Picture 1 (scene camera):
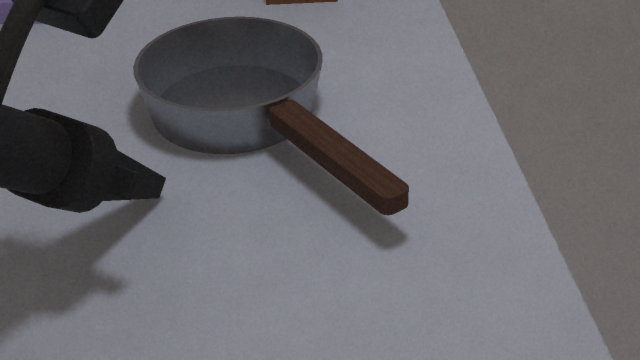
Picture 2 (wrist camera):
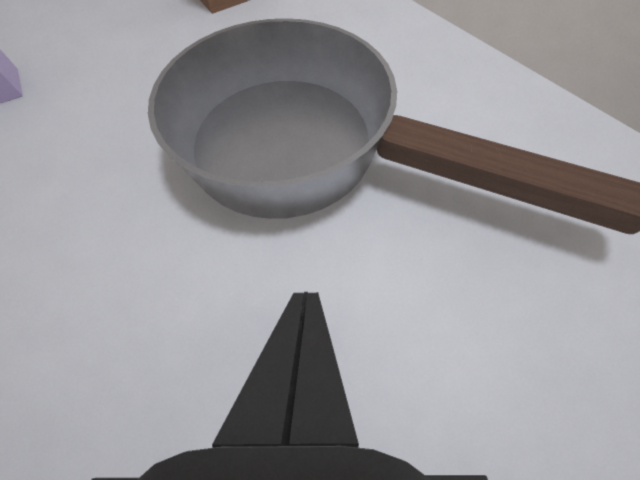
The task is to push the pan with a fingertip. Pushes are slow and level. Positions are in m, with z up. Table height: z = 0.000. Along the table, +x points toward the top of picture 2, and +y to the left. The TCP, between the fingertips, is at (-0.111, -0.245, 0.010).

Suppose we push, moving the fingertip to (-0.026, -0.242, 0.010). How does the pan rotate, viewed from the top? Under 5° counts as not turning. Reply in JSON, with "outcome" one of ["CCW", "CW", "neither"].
{"outcome": "neither"}
